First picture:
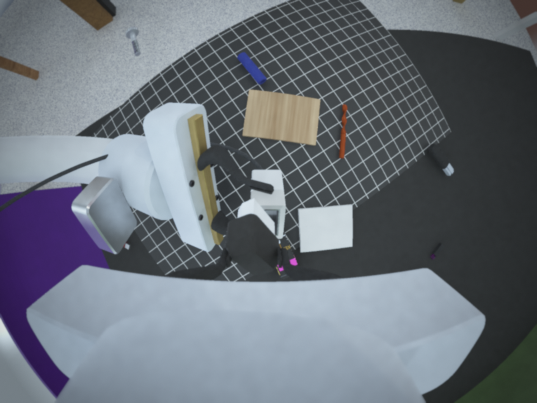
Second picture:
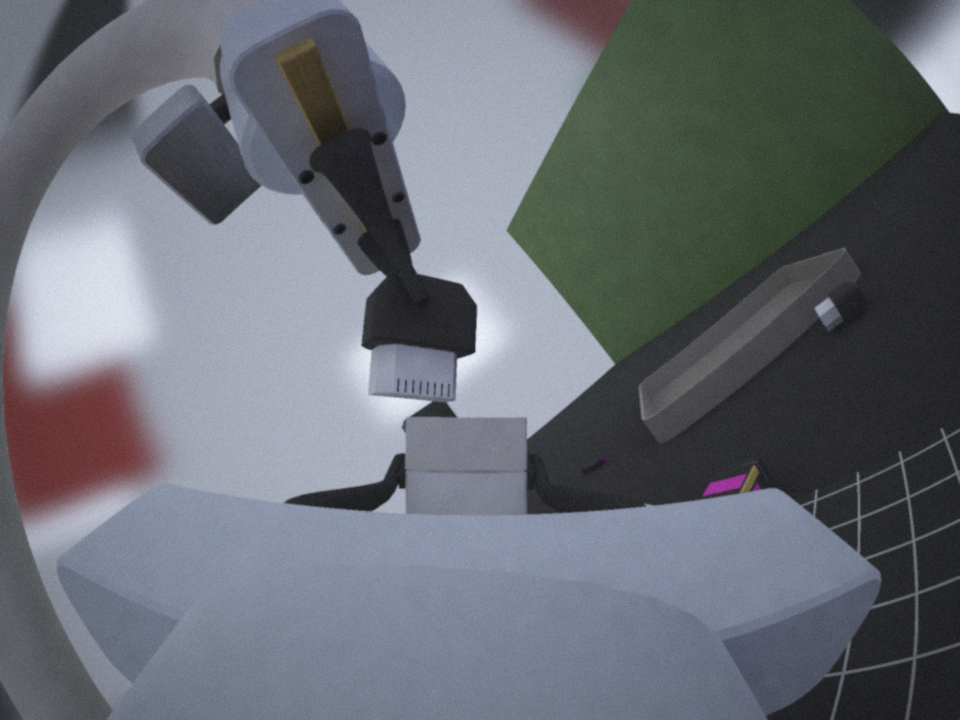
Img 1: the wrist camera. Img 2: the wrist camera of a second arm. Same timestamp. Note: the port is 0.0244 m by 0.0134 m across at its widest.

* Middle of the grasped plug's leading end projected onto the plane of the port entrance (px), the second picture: [414, 417]
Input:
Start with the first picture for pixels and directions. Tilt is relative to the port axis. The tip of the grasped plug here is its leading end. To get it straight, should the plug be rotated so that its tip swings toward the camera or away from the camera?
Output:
Away from the camera
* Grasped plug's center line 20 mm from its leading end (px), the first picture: [254, 242]
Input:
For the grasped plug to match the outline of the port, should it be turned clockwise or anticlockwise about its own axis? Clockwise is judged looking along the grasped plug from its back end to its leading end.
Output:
Clockwise
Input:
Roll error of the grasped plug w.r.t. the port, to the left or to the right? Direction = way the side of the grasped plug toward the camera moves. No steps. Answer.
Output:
Left
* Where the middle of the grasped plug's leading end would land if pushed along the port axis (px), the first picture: [255, 208]
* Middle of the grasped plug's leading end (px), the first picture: [255, 214]
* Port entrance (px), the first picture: [267, 223]
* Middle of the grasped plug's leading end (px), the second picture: [415, 397]
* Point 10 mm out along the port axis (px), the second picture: [467, 385]
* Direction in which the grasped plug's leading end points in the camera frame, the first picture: [-0.01, -0.71, 0.70]
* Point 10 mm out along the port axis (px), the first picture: [268, 235]
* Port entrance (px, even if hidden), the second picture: [467, 419]
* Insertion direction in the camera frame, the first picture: [-0.03, -0.68, 0.73]
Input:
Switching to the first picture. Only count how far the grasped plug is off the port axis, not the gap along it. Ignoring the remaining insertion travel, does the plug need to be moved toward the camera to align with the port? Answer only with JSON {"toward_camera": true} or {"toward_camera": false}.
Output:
{"toward_camera": false}
